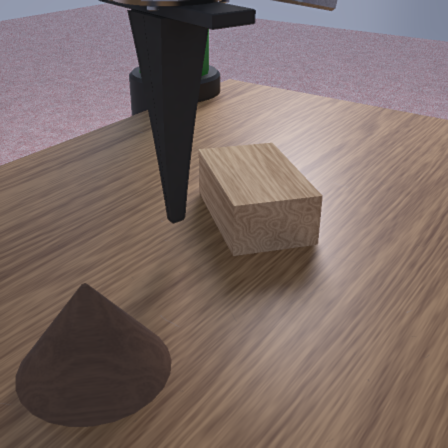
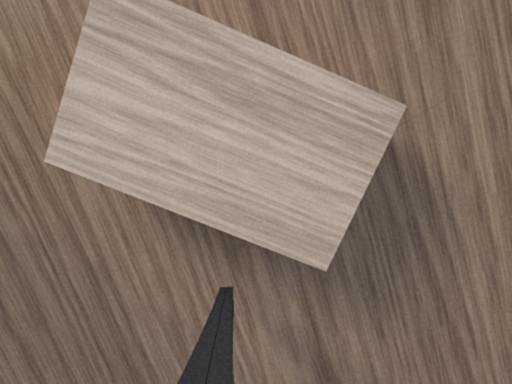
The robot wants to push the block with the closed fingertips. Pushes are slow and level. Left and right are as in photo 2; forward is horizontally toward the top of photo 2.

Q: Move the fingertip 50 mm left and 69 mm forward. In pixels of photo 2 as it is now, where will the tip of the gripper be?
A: [54, 83]

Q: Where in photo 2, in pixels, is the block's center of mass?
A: [227, 131]

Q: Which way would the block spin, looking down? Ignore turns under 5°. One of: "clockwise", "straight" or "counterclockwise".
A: clockwise
